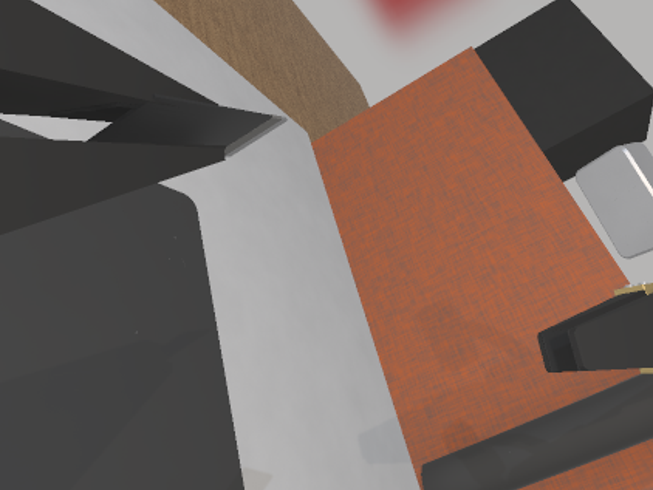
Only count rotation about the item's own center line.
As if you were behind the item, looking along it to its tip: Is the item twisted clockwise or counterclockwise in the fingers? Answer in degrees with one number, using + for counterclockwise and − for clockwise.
23
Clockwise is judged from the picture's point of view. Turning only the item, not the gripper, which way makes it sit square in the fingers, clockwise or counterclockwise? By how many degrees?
Clockwise, 23 degrees
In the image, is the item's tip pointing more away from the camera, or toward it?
Away
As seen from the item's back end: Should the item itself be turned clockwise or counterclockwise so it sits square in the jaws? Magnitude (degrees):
Clockwise, 23 degrees
